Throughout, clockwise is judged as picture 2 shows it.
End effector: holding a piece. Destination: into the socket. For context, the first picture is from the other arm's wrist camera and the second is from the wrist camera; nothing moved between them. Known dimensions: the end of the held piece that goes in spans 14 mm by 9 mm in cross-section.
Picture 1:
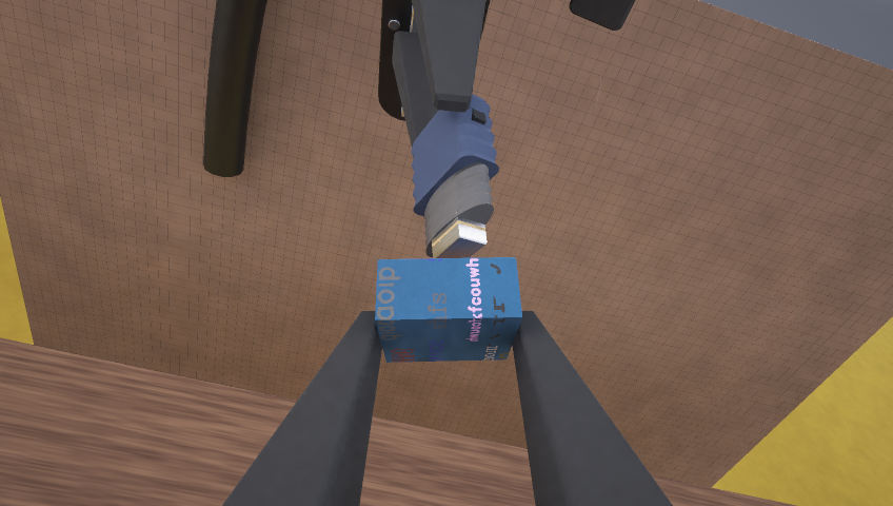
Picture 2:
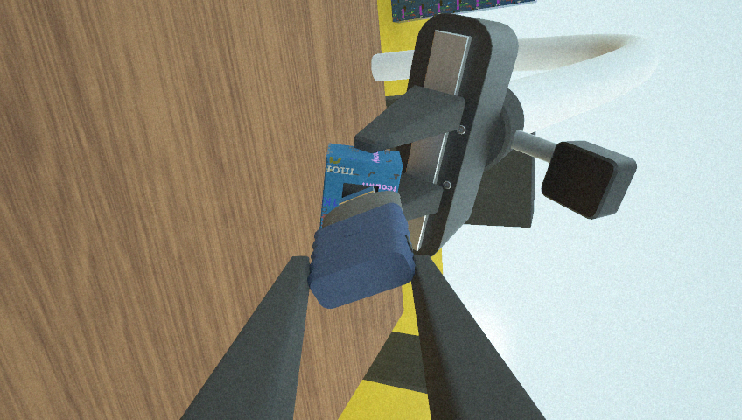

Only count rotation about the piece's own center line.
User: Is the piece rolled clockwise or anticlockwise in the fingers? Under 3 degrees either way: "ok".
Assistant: Anticlockwise
